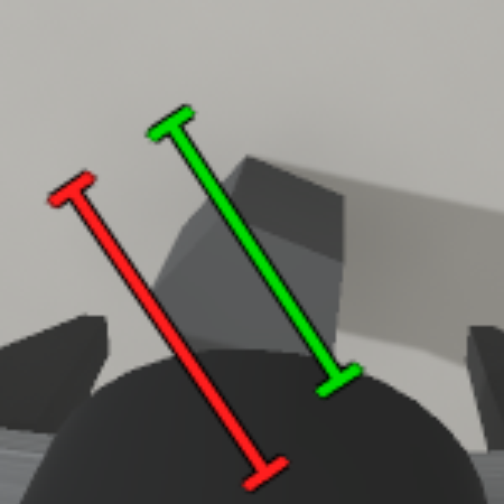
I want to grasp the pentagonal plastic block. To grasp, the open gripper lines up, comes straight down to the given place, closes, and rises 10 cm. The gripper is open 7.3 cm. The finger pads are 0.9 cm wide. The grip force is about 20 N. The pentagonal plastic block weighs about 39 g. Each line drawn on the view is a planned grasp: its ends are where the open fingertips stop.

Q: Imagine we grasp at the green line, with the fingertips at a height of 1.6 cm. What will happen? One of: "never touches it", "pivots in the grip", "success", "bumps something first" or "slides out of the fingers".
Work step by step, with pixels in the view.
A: Open fingertips: [170, 123] and [339, 380]
Way in: clear.
The fingers overlap it by 2.5 cm from their tips.
Width at the pads: 3.8 cm
Once gripped, the pads press on it about 20° from head-on.
Weight: about 39 g
Center of mass: [260, 270], 0.2 cm horizontally from the middle of where it's gripped
The pads can hold that.
Answer: success
